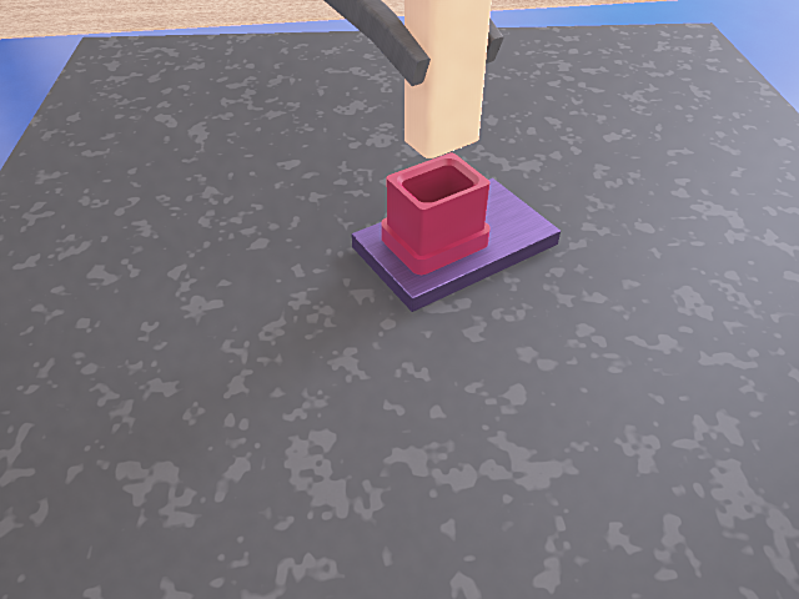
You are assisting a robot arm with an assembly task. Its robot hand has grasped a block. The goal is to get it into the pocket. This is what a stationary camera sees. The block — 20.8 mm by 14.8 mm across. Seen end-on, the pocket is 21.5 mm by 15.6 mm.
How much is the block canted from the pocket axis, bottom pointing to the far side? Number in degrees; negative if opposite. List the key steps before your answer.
If it were straight, the block would be seen about 59° from end-on
It's seen about 58° from end-on
Its top leans 59 - 58 = 1° to the near side, so its bottom points to the far side
Answer: +1
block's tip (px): [441, 139]
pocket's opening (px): [438, 179]
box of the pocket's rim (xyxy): [398, 159, 478, 202]
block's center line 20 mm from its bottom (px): [444, 80]
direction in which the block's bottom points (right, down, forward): [0.01, 0.71, 0.71]
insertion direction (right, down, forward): [0.00, 0.72, 0.70]
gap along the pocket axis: 16.6 mm
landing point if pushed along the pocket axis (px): [438, 183]
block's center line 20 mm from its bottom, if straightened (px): [445, 79]
